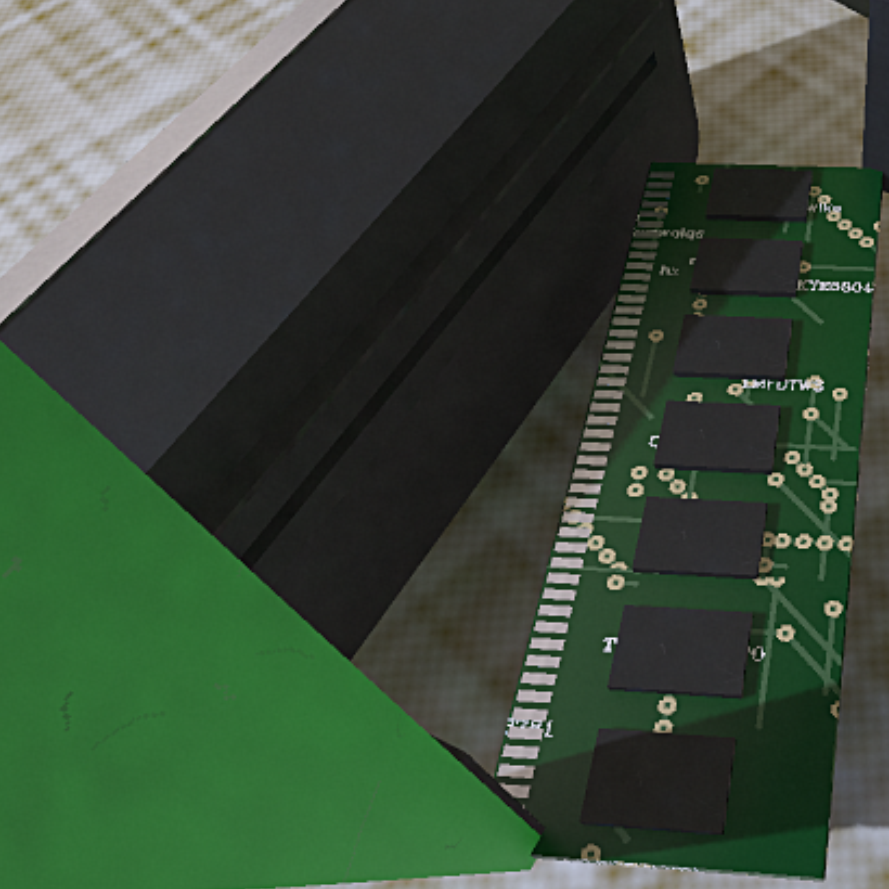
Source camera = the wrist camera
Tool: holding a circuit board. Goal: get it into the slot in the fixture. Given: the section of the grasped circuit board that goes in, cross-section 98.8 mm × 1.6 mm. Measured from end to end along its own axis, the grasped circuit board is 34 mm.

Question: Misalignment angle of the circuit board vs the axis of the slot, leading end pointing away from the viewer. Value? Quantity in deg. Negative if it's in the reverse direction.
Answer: -10
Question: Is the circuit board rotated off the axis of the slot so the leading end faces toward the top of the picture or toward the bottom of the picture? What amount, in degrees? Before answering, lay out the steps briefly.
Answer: Leading end at [581, 440]
30 mm back along its center line: [825, 452]
If it were straight, that would be at [802, 525]
The difference has a component of 77.0 px toward the top of the picture
At about 8.49 px/mm, that's 77.0 / 8.49 = 9.1 mm
Its tail end leans asin(9.1 / 30) = 18° that way, so its leading end points toward the bottom of the picture
=> down, 18 degrees
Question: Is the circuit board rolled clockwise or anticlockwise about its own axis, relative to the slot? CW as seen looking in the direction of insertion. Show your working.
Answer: Across its leading end, its midline runs from [483, 825] to [648, 178]
Matched to the slot, that would run from [488, 828] to [646, 170]
So it's rolled about 2° clockwise
=> clockwise
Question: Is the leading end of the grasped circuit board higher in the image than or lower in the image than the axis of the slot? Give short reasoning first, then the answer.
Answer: Leading end at [581, 440], slot at [447, 314]
Gap along the axis ≈ 17.1 mm
Pushed straight in, it lands at [467, 396]
Its miss has a component of 69.2 px toward the bottom of the picture
Scale that way ≈ 8.2 px/mm
Offset = 69.2 / 8.2 = 8.4 mm
=> lower
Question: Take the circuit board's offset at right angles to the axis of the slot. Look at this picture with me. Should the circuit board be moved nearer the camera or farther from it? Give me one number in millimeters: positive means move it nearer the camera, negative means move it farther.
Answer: +8.8 mm
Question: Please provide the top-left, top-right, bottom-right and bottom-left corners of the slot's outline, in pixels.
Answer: [646, 60], [650, 74], [172, 667], [157, 658]
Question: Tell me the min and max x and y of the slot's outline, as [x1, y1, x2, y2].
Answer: [157, 60, 650, 667]
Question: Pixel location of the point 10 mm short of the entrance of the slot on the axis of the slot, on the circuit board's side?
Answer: [518, 340]
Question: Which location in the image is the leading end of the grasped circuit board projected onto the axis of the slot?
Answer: [570, 359]
